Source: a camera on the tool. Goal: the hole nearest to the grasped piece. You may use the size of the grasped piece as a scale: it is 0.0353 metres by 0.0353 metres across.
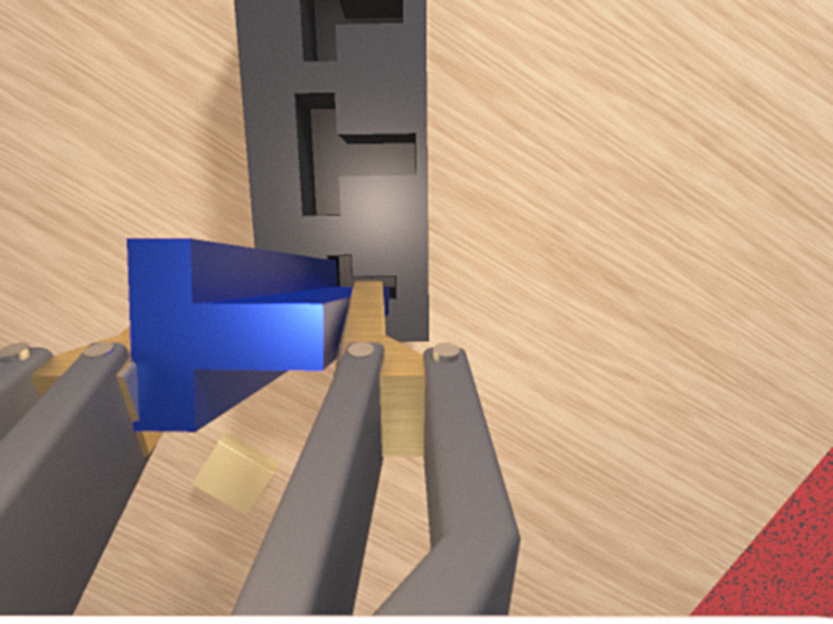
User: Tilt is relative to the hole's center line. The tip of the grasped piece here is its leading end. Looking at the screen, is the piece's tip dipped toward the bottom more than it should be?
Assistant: Yes
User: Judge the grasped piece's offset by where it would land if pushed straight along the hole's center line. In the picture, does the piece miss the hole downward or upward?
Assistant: It misses upward in the picture.
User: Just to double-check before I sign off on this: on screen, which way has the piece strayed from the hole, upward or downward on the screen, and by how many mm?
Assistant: Upward, 3 mm
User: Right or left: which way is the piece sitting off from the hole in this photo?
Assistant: left
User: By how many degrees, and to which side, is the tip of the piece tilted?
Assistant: 2.9° to the right
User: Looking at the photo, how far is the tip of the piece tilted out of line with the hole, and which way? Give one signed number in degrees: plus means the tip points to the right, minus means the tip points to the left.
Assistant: 2.9°
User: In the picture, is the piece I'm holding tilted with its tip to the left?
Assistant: No
